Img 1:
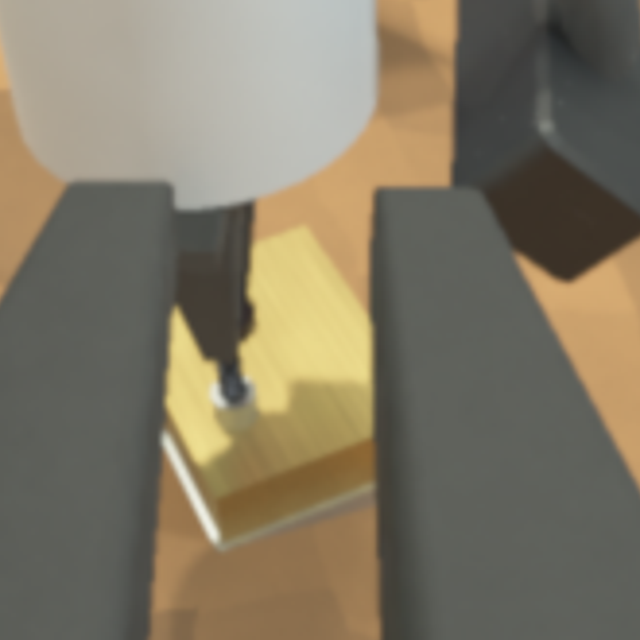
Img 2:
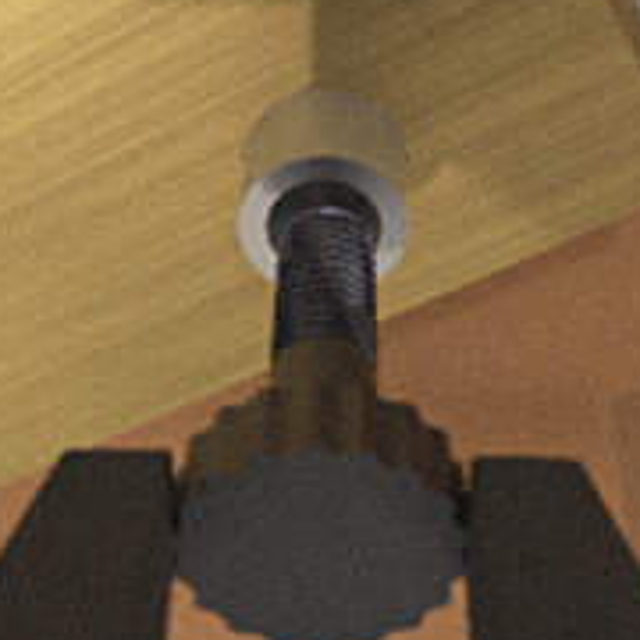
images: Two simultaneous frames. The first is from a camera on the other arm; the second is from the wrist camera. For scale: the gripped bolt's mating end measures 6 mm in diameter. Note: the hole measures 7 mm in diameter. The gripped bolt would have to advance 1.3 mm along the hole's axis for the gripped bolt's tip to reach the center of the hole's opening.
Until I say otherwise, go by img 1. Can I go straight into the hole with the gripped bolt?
Yes. It's lined up and straight, so slide it straight in.
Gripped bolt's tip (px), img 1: (231, 388)
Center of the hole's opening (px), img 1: (233, 391)
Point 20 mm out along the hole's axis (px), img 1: (225, 330)
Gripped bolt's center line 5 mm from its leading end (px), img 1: (229, 373)
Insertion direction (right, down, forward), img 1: [0.07, 0.76, 0.65]
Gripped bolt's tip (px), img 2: (326, 245)
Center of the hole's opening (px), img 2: (323, 228)
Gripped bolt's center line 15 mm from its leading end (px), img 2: (322, 416)
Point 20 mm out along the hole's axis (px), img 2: (317, 461)
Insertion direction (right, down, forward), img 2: [0.02, -0.68, 0.73]
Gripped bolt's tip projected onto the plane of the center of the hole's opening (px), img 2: (327, 232)
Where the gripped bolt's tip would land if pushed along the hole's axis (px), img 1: (232, 392)
